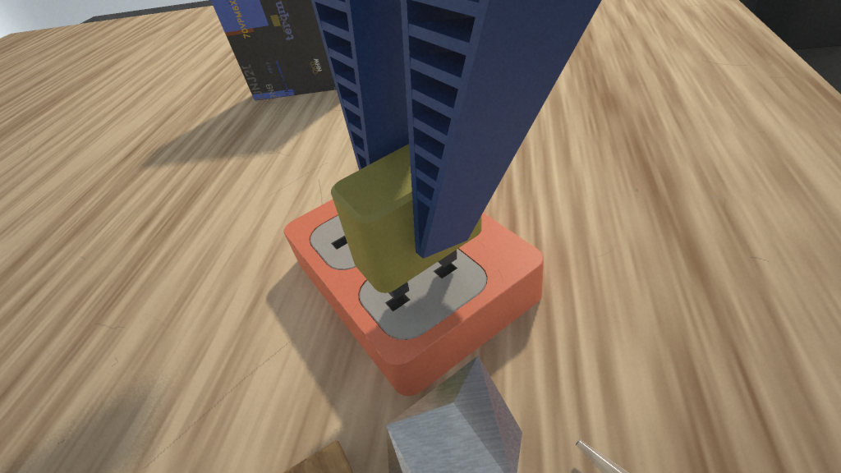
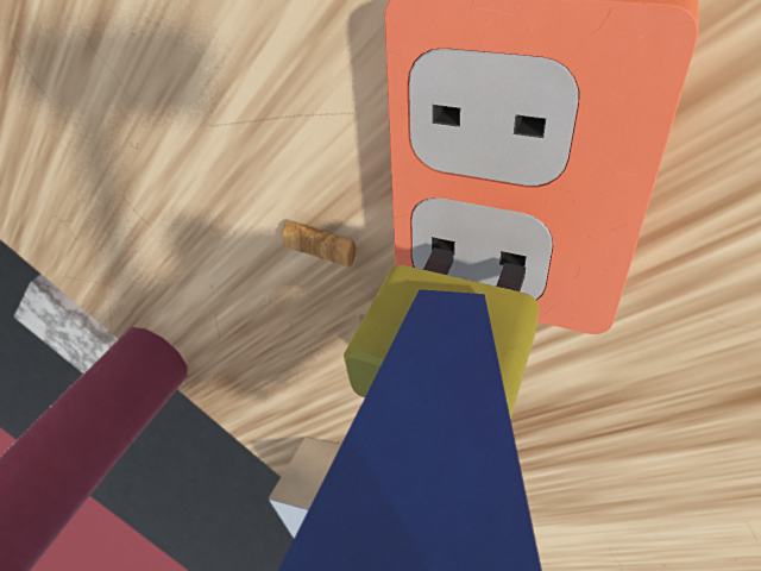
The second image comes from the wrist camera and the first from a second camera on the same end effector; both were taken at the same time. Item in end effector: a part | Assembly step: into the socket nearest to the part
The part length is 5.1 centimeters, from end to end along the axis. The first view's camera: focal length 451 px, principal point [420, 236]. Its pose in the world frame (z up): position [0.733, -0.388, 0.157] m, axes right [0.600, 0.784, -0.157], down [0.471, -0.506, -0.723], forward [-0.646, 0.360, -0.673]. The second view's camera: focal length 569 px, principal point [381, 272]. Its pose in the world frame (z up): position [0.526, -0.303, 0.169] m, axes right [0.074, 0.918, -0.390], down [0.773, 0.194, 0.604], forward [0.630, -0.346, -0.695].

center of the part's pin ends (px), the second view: [479, 260]
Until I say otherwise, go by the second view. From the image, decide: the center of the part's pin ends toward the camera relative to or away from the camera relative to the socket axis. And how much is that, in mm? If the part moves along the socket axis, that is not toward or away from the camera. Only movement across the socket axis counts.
toward, 0.5 mm
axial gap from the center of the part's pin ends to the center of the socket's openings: 3.6 mm
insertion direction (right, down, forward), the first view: [0.16, 0.72, 0.67]
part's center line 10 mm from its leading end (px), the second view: [469, 283]
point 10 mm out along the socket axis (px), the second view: [467, 272]
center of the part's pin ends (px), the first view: [423, 276]
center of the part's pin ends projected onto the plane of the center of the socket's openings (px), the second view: [482, 254]
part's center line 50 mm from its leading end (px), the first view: [407, 170]
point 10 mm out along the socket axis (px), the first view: [417, 266]
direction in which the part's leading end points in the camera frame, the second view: [0.39, -0.68, 0.62]
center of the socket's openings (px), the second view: [477, 253]
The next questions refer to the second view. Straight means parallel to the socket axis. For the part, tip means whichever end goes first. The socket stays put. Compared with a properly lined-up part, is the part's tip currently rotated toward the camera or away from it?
The tip is rotated 5.9° toward the camera.
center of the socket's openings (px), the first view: [422, 285]
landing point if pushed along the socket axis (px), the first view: [425, 282]
